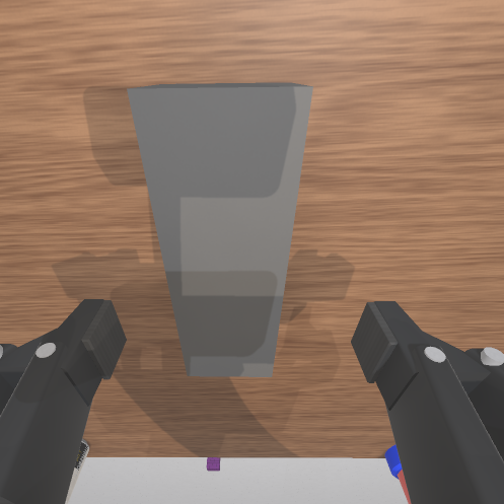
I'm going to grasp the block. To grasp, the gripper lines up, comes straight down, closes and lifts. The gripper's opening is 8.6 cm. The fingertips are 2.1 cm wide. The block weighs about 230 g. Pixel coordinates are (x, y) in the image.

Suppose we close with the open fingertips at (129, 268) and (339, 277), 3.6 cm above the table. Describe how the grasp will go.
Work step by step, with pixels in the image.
Way in: clear.
The fingers overlap it by 0.3 cm from their tips.
Width at the pads: 4.8 cm
Once gripped, the pads press on it head-on.
Weight: about 230 g
Center of mass: (227, 260), 0.5 cm horizontally from the middle of where it's gripped
The pads can hold that.
Answer: It's held firmly, and lifts cleanly.
